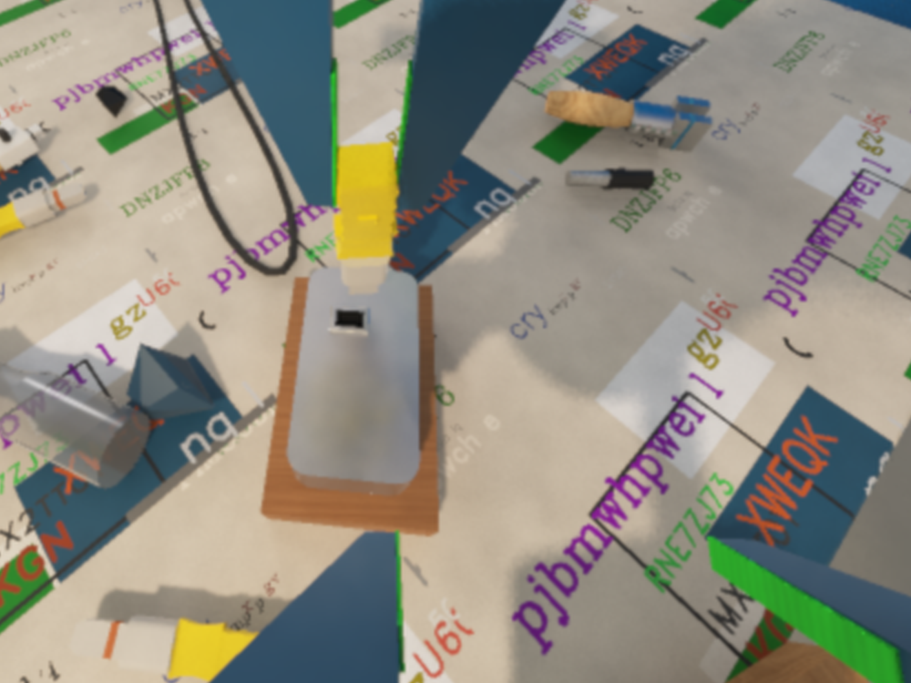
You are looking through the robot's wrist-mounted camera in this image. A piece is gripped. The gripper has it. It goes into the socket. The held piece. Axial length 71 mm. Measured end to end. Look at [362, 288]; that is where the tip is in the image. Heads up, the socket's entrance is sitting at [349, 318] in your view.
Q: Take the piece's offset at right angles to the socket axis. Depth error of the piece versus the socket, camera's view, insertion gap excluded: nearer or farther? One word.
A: farther
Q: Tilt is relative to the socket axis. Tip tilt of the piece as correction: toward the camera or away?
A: As correction, the tip should be tilted 11° toward the camera.
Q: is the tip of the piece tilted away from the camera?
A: yes
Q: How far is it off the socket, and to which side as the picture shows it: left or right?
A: 3.8 mm to the right
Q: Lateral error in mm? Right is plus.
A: 3.8 mm
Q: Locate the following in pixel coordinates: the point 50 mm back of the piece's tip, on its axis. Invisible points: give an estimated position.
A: [365, 216]
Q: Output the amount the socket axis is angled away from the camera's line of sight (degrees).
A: 27°
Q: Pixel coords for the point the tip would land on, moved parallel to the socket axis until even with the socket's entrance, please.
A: [361, 305]
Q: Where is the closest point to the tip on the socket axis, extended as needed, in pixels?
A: [350, 302]
